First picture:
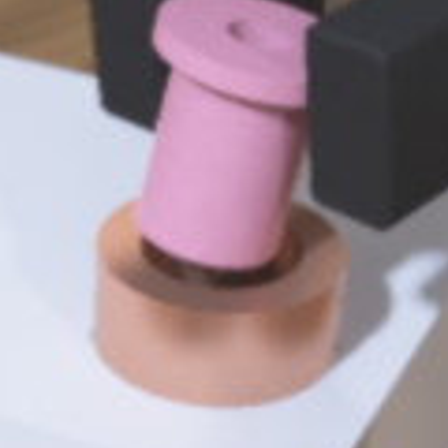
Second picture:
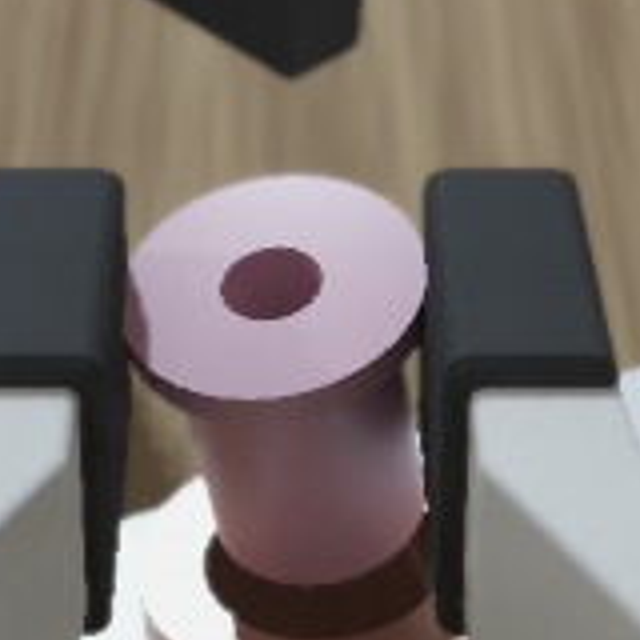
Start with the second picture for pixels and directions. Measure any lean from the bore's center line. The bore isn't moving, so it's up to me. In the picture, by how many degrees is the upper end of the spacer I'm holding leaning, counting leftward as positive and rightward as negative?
5.6°

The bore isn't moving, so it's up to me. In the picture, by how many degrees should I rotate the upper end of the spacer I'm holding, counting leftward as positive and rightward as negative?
-5.6°

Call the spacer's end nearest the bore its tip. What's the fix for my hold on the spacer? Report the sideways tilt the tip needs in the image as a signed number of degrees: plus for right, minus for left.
-5.6°

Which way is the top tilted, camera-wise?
Toward the camera.

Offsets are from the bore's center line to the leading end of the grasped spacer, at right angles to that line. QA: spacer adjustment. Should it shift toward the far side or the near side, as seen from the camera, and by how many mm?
Near side, 2 mm
